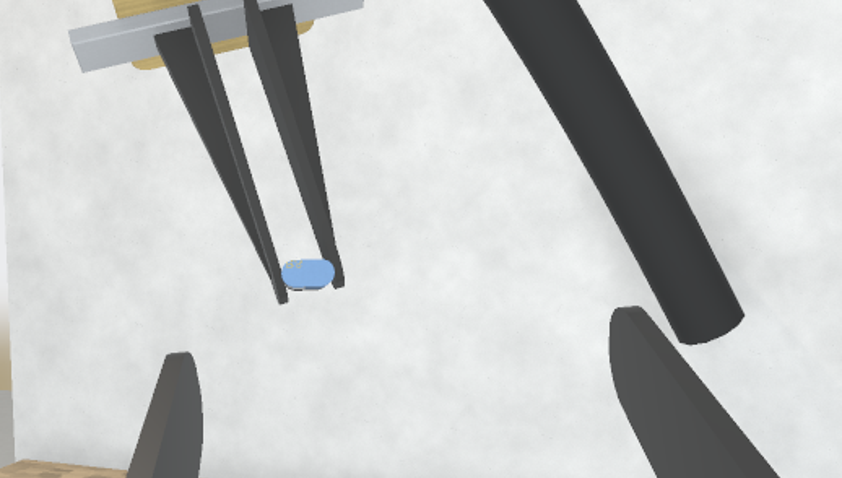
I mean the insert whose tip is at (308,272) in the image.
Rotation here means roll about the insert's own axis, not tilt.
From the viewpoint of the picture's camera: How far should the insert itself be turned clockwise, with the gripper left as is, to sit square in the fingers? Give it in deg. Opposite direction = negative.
-14
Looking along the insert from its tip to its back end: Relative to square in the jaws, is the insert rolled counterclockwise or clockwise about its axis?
Clockwise
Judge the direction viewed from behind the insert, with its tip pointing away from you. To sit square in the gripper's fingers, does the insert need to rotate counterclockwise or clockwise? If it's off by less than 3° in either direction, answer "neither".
Clockwise
